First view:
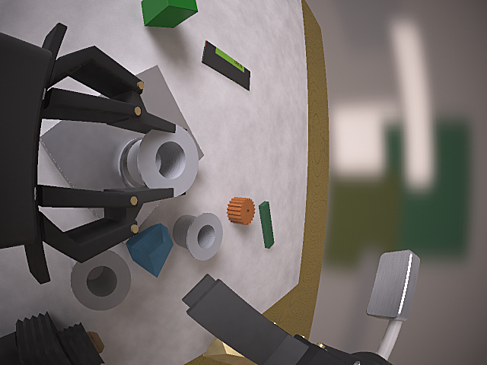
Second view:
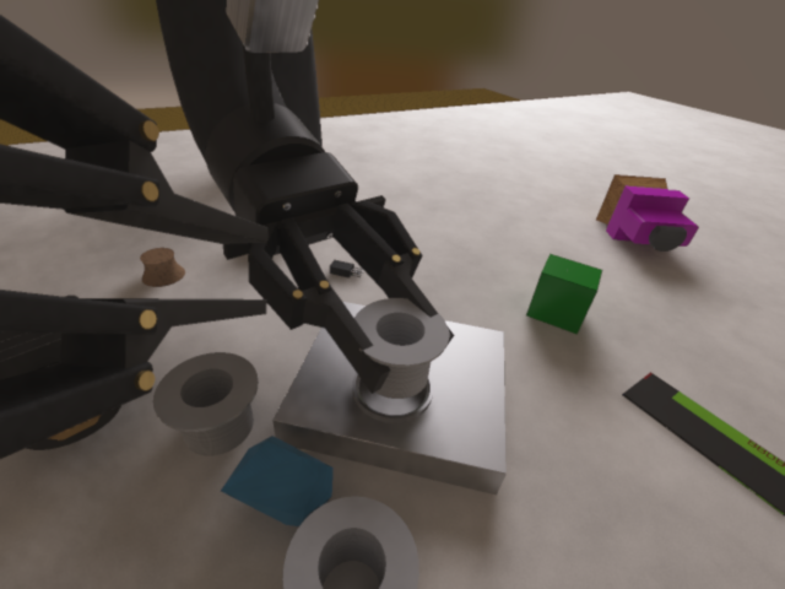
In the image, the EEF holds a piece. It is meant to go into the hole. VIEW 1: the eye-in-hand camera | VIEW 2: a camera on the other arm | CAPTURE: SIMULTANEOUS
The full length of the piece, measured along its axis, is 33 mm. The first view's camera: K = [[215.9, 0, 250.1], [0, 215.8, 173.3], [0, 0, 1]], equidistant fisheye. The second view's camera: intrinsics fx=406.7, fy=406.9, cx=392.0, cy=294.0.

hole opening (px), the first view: (145, 165)
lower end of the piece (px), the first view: (147, 162)
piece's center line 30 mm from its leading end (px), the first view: (168, 160)
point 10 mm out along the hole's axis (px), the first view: (150, 164)
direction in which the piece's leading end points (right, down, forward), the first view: [-0.83, 0.00, 0.56]
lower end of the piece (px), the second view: (395, 372)
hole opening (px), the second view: (393, 384)
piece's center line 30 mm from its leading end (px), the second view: (400, 333)
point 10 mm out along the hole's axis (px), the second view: (394, 372)
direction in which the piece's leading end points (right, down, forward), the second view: [-0.07, 0.79, 0.61]
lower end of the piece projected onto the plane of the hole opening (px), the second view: (394, 380)
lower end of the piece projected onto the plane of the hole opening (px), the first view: (143, 162)
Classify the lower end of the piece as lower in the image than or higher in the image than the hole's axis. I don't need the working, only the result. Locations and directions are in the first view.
higher
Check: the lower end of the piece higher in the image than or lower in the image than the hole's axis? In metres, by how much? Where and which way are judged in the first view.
higher, 0.0023 m
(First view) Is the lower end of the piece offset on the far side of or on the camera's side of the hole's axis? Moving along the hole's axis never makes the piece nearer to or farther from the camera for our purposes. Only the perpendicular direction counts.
camera's side
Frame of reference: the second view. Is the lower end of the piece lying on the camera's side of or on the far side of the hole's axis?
far side
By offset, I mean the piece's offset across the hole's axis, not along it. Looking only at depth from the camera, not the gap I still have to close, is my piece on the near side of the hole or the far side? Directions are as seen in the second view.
It's on the far side.
